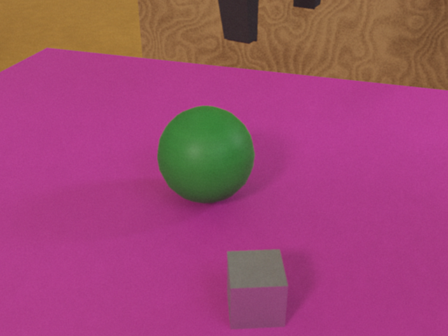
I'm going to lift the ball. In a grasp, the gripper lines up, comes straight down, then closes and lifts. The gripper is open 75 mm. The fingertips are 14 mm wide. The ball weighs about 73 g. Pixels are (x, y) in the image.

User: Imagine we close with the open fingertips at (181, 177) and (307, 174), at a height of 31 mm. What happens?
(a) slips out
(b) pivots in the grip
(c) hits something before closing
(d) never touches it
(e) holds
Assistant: c
